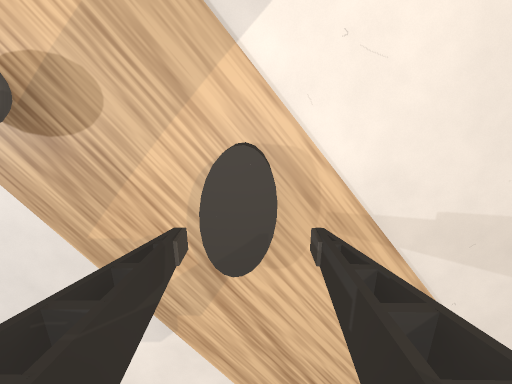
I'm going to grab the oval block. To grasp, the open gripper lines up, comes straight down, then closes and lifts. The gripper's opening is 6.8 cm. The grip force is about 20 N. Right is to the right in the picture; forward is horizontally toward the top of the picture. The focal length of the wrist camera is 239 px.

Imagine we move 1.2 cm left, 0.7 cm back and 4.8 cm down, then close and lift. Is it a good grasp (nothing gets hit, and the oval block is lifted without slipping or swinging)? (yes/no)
yes

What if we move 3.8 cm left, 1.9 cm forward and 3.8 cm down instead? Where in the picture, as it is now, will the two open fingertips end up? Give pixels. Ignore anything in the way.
[146, 186] and [245, 186]

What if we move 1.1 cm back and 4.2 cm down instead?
[205, 224] and [297, 225]

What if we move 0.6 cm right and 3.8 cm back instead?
[203, 296] and [317, 297]

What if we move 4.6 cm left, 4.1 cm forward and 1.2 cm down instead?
[106, 160] and [228, 160]

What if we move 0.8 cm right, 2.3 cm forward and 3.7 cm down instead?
[212, 181] and [312, 182]

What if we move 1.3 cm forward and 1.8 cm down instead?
[194, 205] and [305, 205]
